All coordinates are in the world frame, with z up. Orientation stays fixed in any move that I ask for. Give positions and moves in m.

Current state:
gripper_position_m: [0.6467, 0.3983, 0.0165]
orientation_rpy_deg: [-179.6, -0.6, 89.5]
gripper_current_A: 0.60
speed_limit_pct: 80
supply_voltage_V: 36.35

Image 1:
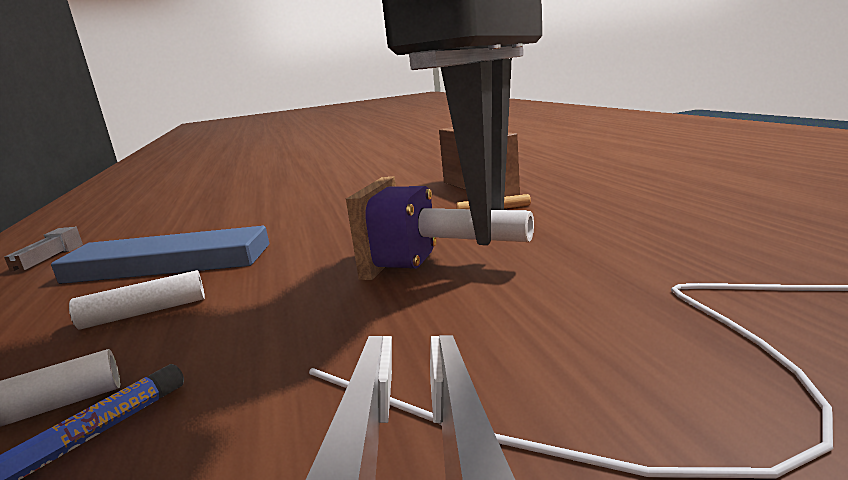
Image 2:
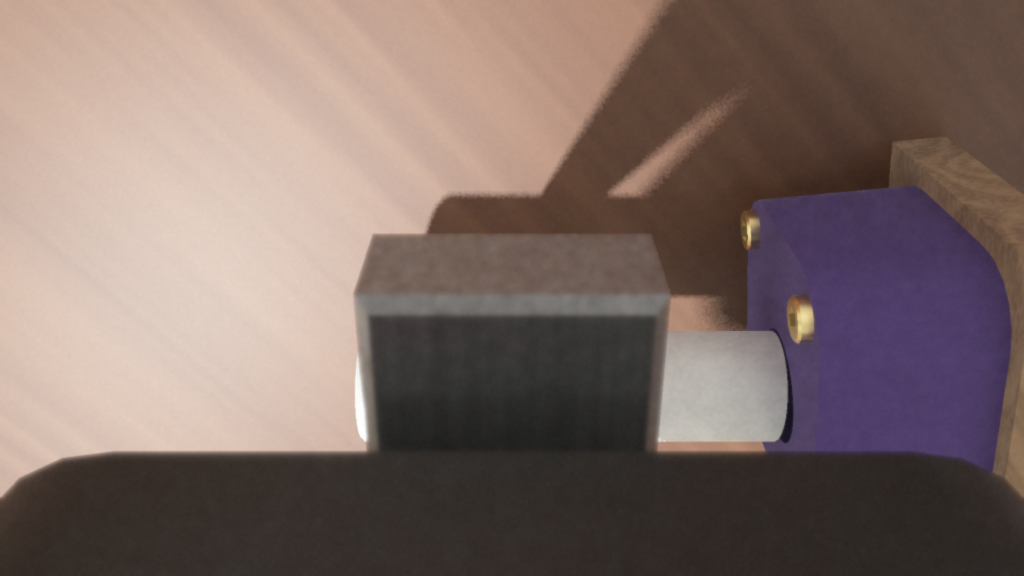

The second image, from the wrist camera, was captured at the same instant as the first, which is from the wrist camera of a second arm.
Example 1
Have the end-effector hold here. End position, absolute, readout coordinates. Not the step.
[0.6467, 0.3983, 0.0165]
